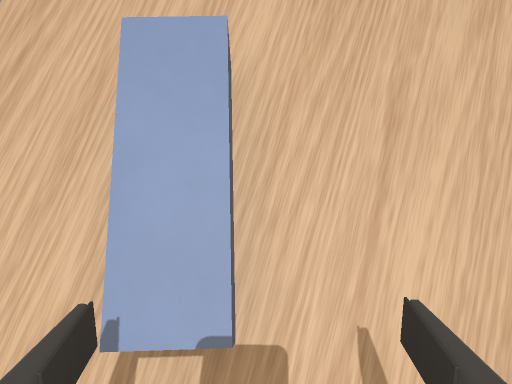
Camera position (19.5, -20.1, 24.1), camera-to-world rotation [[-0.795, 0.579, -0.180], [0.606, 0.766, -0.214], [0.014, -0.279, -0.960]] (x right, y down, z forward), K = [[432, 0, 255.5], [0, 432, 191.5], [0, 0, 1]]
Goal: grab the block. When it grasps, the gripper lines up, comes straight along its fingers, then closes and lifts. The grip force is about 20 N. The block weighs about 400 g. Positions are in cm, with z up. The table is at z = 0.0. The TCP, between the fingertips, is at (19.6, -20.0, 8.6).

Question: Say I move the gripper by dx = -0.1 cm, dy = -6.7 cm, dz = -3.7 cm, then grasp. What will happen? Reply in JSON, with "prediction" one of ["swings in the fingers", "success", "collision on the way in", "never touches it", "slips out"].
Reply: {"prediction": "success"}
